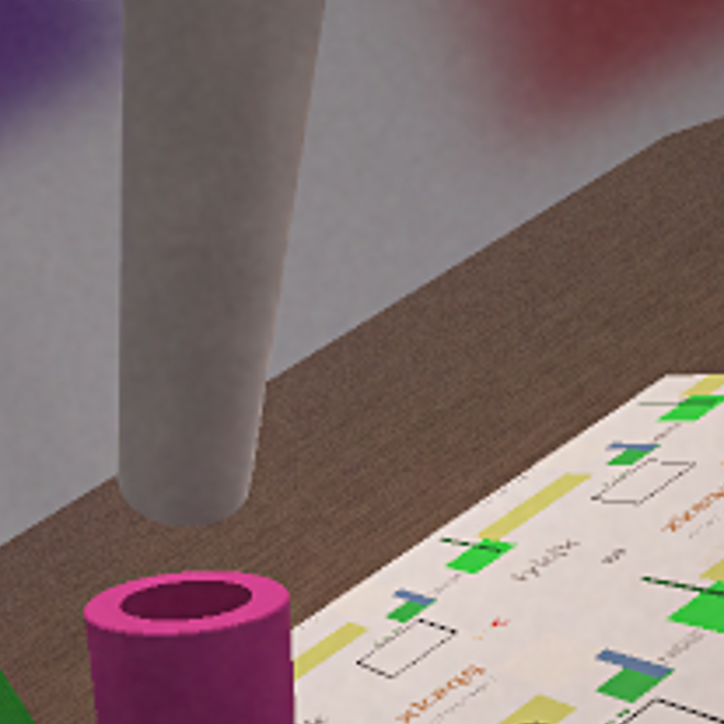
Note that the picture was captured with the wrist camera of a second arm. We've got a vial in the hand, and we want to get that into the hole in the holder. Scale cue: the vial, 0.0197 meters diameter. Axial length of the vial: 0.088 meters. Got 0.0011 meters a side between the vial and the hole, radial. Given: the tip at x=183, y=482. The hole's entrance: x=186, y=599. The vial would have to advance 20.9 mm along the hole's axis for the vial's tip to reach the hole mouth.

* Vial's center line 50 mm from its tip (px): x=210, y=161
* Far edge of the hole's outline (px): x=184, y=580
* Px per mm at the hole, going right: 6.1
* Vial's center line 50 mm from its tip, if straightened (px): x=152, y=114
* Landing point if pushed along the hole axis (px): x=195, y=615
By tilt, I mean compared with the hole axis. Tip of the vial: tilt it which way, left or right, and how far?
7° to the right
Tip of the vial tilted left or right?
Left
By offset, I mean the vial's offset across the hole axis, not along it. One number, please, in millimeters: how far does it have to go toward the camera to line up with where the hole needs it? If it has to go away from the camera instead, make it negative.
-9.2 mm
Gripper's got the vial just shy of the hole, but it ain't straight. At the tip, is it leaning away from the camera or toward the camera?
Away
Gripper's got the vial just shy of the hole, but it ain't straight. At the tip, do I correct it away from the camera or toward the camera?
Toward
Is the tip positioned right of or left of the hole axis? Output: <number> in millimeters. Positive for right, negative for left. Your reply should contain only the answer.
1.2
